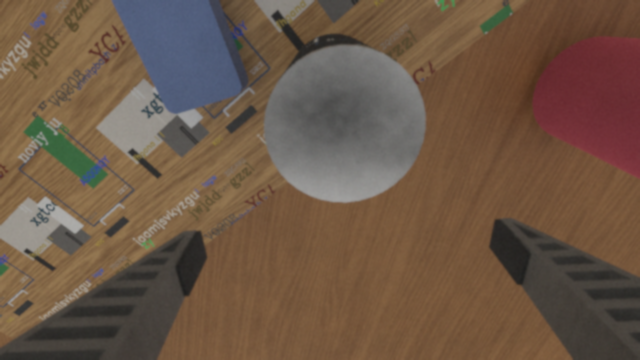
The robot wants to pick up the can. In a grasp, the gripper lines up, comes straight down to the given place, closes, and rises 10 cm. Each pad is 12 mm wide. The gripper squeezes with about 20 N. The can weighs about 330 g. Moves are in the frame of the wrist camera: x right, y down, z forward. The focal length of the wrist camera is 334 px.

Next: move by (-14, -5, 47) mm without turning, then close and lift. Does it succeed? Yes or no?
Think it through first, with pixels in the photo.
Open fingertips: (209, 216) and (416, 208)
Their height above the table: 108 mm
Way in: clear.
Between the pads: nothing. They close 7 mm to the side of it.
Answer: No

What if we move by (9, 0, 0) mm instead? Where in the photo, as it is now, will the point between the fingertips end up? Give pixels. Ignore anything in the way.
(370, 238)

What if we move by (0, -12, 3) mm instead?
(346, 204)
